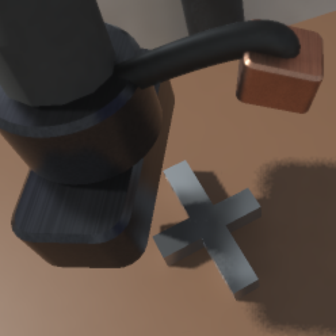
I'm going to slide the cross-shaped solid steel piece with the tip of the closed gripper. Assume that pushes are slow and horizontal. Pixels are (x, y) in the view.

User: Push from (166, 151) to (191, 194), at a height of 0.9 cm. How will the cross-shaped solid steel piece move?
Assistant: It slides along with almost no turn.
